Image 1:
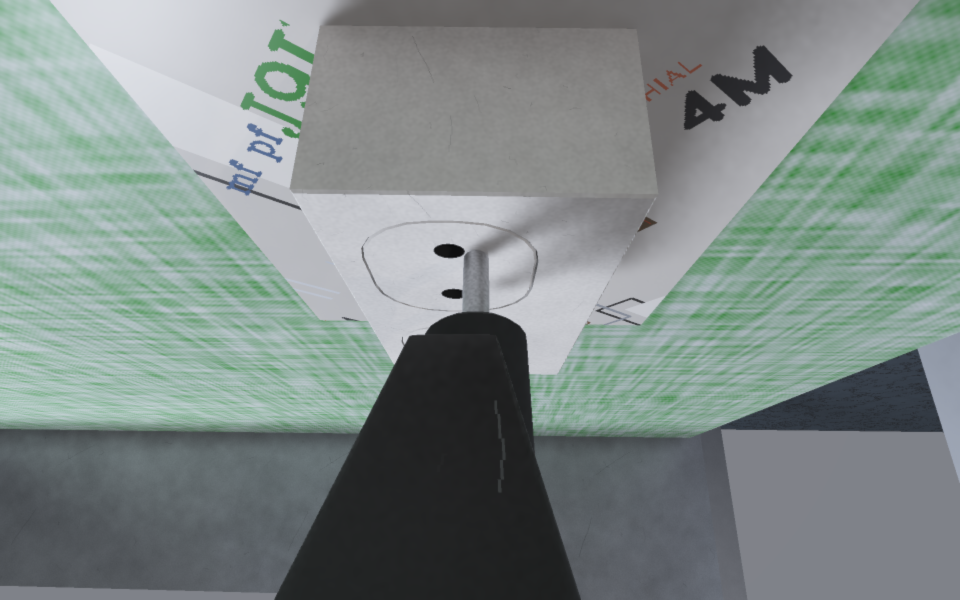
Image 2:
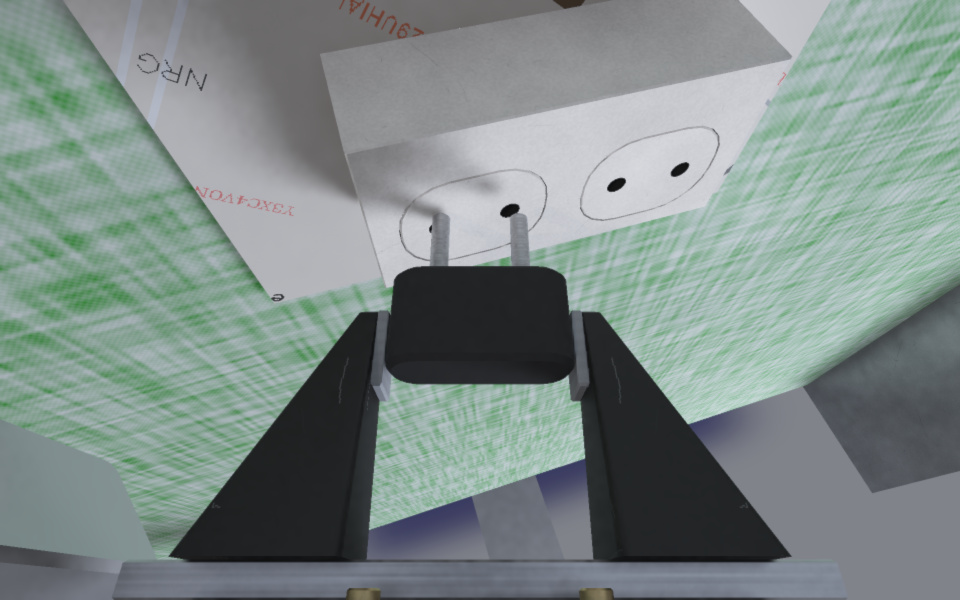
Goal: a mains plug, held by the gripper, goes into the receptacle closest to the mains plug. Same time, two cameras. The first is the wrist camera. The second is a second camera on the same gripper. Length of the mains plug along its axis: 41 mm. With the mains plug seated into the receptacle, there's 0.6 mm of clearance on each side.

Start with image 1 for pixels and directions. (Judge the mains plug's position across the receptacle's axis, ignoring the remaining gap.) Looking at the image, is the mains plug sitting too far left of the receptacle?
No

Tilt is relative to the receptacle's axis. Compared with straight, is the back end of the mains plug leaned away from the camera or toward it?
Toward the camera

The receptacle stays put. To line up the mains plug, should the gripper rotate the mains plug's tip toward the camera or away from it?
Rotate the tip 17° toward the camera.

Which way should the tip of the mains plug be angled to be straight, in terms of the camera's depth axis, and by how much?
Toward the camera, 17°
